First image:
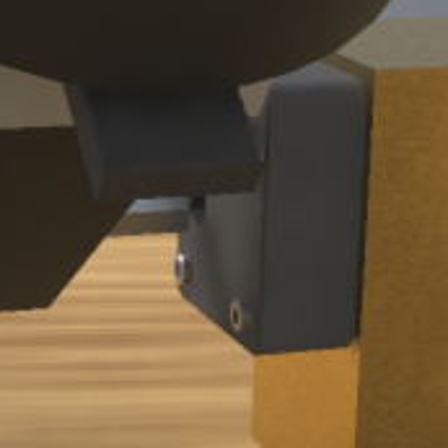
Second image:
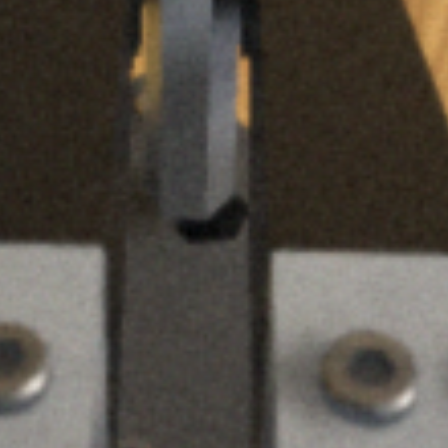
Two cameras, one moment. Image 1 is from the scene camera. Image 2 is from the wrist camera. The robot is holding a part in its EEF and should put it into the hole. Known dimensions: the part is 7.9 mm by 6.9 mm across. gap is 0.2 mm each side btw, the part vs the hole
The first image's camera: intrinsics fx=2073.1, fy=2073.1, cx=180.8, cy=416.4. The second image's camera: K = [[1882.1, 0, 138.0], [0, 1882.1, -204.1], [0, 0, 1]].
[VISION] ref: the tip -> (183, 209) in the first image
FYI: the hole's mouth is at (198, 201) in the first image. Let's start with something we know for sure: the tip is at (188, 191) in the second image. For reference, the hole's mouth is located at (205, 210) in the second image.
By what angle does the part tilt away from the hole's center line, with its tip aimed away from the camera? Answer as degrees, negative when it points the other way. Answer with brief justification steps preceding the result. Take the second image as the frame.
Tip at (188, 191)
20 mm back along its center line: (191, 28)
If it were straight, that would be at (192, 28)
The difference has a component of 0.3 px towards the camera
At about 8.55 px/mm, that's 0.3 / 8.55 = 0.0 mm
Its rear end leans asin(0.0 / 20) = 0° that way
Final answer: 0
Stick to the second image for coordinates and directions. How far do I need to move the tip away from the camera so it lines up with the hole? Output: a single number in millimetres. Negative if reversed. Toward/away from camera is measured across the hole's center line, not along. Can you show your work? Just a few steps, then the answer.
The second image: tip at (188, 191), hole at (205, 210)
The first image: tip at (183, 209), hole at (198, 201)
Let g be the gap along the axis, d the offset away from the second image's camera, and s the offset to the right in the second image
s ≈ -1.6 mm
In the second image it looks 1.6 mm out along the axis: 0.65 g + 0.76 d + 0.01 s = 1.6
In the first image it looks 2.3 mm out along the axis: 0.94 g + 0.27 d + 0.2 s = 2.3
Solving: g = 2.9 mm, d = -0.3 mm
Final answer: +0.3
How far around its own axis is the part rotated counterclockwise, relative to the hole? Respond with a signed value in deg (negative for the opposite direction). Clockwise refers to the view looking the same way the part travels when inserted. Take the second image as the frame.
-16
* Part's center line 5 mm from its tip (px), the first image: (152, 211)
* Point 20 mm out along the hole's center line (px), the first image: (72, 208)
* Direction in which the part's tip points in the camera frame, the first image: [0.94, -0.09, 0.32]
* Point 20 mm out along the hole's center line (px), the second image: (210, 51)
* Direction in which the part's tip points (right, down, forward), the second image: [0.00, 0.80, 0.61]
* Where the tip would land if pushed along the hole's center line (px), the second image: (188, 212)
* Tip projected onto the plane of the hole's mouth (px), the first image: (201, 208)
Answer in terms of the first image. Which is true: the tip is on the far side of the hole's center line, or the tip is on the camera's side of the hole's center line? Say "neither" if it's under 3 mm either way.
neither
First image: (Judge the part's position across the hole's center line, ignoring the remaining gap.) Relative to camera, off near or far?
Near
